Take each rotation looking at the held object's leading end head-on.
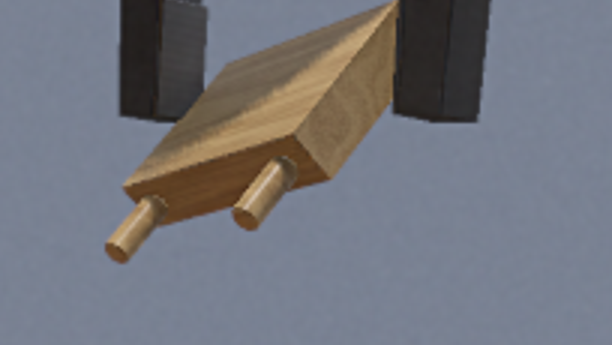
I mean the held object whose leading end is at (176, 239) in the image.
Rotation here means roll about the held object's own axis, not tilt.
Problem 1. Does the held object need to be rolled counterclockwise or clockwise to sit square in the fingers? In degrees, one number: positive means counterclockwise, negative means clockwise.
-18.9
